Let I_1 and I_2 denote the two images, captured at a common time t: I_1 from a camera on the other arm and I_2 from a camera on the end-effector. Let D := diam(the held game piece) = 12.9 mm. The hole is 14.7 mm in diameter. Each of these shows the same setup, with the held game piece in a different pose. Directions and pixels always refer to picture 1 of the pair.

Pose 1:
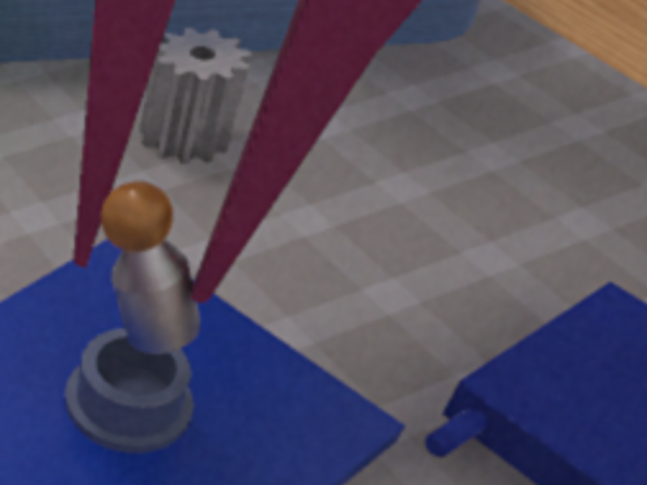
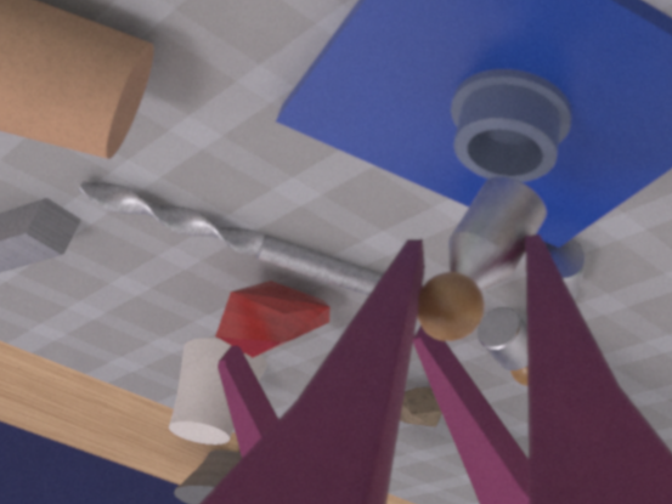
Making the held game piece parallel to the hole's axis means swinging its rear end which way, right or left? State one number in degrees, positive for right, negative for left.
19.6
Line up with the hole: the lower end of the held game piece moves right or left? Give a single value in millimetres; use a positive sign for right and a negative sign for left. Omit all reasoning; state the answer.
-3.4
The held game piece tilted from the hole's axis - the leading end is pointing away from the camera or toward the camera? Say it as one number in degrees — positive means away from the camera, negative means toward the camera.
-1.4
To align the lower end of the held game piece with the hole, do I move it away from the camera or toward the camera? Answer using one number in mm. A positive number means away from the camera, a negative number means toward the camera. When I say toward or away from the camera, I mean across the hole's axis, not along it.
0.3
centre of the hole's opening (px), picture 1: (136, 364)

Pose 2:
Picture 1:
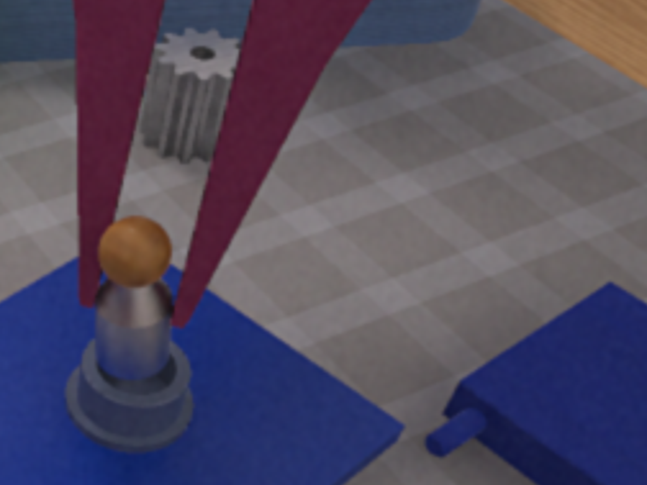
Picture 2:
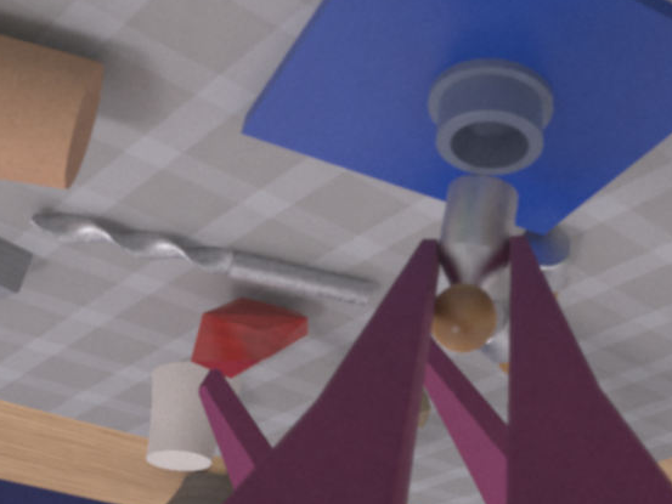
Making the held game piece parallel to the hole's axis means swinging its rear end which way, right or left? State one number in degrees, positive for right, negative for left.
6.5
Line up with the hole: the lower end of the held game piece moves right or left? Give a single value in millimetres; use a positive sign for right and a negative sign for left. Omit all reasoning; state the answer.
1.2
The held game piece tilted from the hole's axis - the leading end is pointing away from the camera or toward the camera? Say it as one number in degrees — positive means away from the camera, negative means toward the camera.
4.3
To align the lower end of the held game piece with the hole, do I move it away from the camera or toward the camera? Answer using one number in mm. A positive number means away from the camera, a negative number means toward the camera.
4.4
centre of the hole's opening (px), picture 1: (136, 364)
